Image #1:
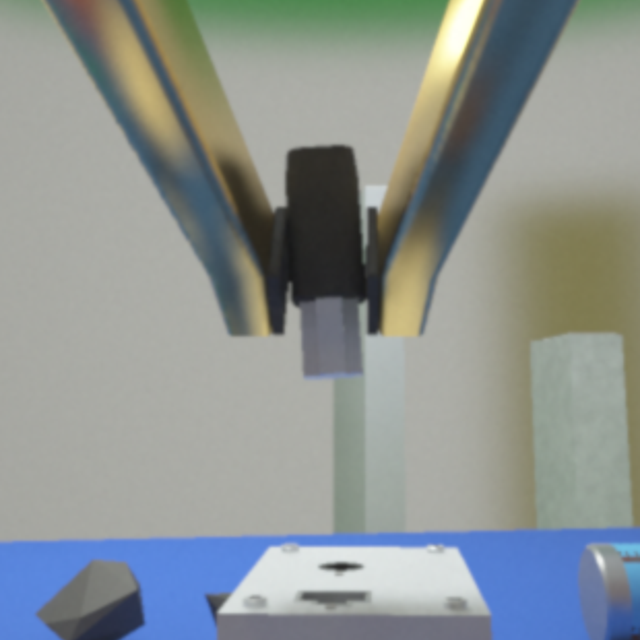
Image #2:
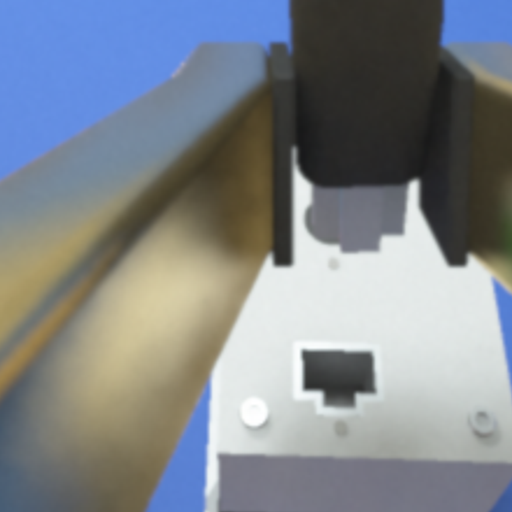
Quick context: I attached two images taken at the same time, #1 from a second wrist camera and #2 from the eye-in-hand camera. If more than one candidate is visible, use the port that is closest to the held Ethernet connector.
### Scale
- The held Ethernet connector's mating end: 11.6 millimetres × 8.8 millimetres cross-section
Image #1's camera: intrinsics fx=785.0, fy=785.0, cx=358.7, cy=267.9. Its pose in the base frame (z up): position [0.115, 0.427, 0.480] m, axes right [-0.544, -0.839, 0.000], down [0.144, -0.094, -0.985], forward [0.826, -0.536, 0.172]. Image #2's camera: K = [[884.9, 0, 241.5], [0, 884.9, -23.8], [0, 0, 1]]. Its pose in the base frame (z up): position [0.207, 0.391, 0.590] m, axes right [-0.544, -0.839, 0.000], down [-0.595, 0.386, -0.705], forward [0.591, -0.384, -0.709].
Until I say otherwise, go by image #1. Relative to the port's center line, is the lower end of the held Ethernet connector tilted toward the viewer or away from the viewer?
Toward
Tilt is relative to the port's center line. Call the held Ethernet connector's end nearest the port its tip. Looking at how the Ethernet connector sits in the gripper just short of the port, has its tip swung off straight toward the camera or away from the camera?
Its tip has swung 3° toward the camera.
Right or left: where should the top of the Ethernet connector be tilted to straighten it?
right
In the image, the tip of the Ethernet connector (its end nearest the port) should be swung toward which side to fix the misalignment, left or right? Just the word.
left
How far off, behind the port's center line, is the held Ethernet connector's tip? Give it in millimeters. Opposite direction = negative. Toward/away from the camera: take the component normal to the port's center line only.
5
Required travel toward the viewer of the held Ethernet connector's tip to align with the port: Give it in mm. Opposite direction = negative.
5
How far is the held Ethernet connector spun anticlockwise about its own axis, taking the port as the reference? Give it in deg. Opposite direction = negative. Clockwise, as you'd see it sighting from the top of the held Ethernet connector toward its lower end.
2
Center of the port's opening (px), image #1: [333, 596]
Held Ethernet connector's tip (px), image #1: [333, 377]
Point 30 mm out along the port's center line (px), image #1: [334, 428]
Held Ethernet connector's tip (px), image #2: [356, 216]
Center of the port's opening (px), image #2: [338, 371]
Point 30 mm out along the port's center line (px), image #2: [355, 284]
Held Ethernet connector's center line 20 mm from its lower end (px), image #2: [359, 119]
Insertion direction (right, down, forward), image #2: [0.00, 0.70, 0.71]
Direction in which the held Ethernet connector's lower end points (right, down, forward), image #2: [0.07, 0.74, 0.67]
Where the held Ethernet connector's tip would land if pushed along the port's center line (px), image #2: [333, 341]
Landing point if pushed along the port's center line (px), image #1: [332, 590]
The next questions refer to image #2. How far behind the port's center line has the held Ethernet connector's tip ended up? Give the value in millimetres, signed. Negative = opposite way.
4
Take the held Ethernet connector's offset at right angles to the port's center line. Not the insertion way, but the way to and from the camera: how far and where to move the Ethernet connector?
4 mm closer to the camera
